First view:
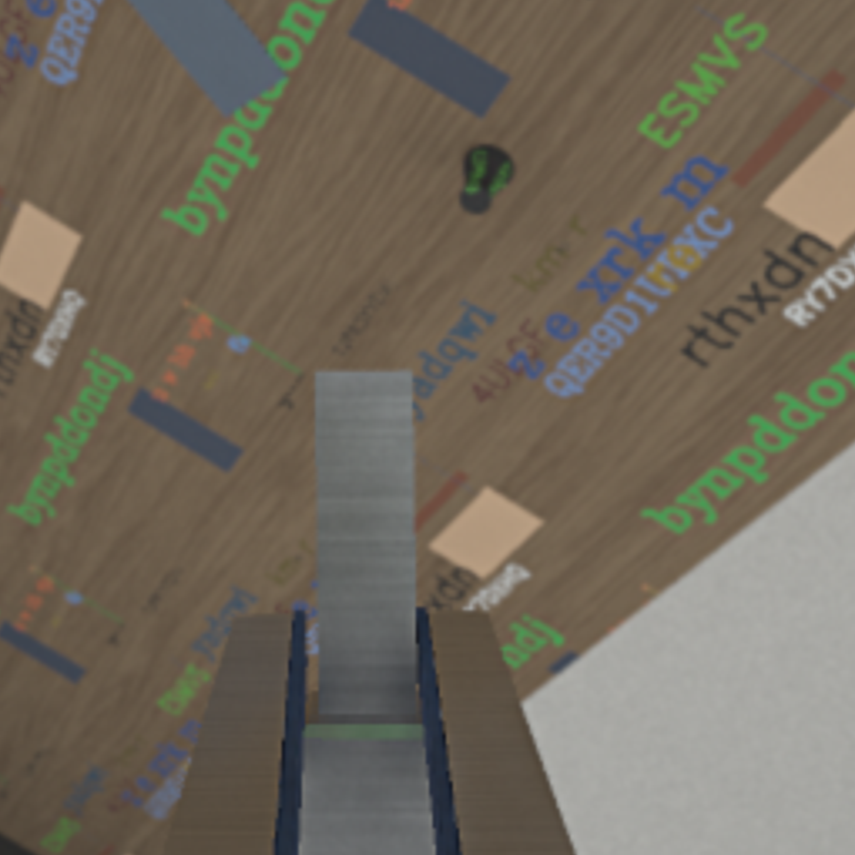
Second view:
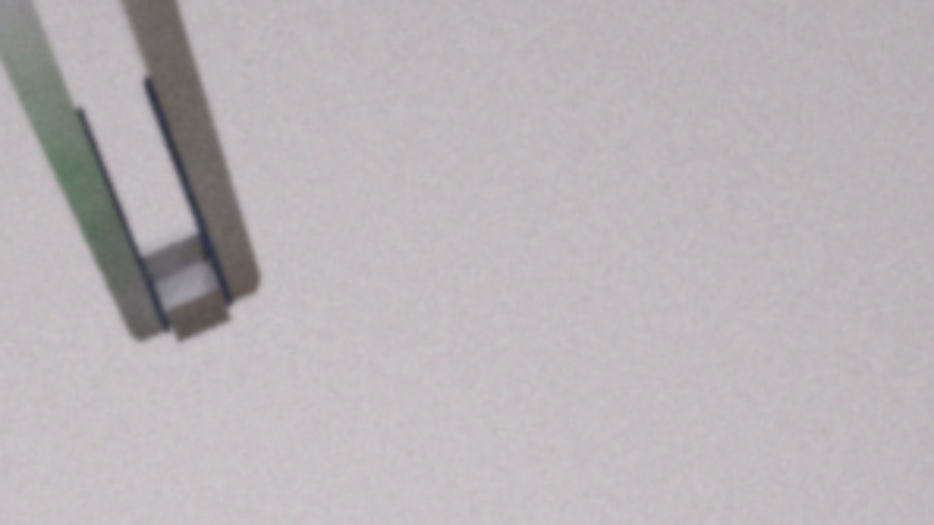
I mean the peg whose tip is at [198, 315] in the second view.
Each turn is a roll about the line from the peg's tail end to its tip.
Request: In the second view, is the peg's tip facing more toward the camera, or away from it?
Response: Toward
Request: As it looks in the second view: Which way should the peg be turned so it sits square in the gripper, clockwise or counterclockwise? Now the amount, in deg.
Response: 0 degrees
